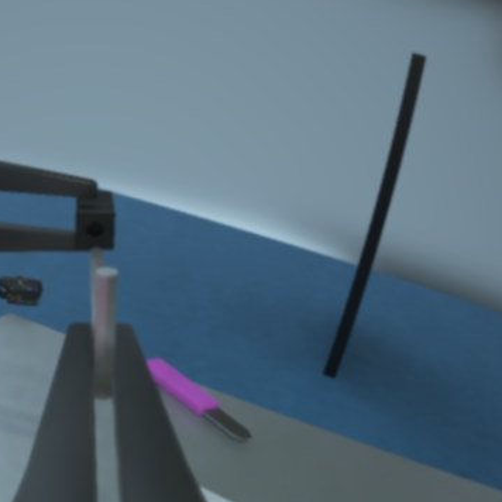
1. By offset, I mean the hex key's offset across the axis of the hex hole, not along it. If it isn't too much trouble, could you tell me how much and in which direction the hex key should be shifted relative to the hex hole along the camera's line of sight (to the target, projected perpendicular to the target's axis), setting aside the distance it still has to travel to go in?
5.2 mm toward the camera
